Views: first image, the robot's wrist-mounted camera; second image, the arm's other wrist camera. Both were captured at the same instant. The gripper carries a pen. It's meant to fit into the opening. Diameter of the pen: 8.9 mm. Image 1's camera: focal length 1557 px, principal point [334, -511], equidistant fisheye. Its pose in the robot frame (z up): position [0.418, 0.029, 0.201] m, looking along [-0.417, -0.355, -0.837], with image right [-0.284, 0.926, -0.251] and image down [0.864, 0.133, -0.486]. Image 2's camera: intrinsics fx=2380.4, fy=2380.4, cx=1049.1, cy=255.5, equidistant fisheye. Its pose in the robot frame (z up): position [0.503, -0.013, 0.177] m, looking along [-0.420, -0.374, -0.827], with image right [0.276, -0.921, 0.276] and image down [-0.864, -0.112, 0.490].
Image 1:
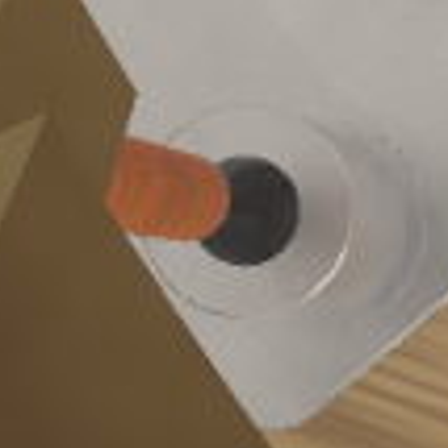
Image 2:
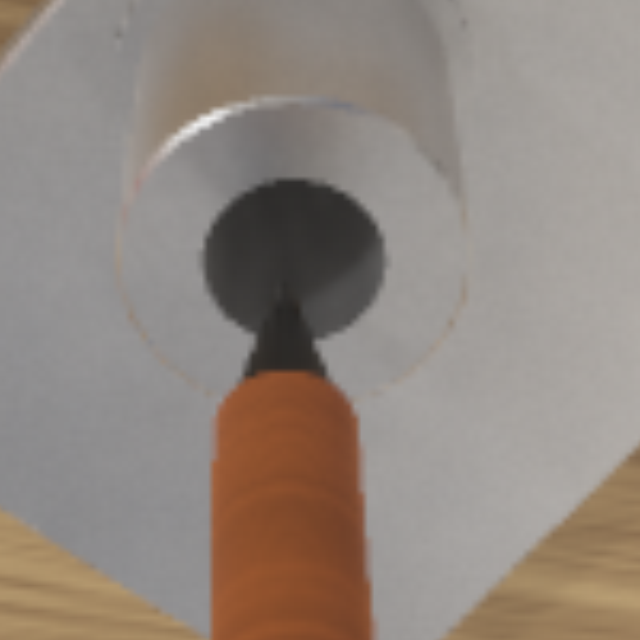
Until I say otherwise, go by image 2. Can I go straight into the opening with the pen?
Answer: Yes. It's lined up and straight, so guide it straight in.

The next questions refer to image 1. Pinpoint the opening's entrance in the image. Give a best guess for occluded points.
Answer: [244, 210]

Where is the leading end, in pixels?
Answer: [241, 208]

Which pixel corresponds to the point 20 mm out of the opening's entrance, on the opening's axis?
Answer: [180, 198]

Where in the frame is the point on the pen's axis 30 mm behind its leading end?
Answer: [137, 187]

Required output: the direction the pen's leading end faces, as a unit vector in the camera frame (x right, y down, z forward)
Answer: [0.25, 0.49, 0.84]

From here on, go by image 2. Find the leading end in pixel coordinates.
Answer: [284, 287]

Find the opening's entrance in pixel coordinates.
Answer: [294, 262]

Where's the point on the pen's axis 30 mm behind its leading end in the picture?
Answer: [289, 558]

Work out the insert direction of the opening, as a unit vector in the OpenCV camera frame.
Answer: [-0.28, -0.49, 0.83]

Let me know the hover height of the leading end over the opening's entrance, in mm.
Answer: 3 mm

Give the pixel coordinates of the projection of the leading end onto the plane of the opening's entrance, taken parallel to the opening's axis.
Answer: [284, 264]

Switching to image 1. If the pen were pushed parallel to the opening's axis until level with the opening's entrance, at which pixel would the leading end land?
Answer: [250, 210]

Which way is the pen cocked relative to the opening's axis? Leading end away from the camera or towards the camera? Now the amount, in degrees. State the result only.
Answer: 0°

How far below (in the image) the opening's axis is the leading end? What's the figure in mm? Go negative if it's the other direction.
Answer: 0
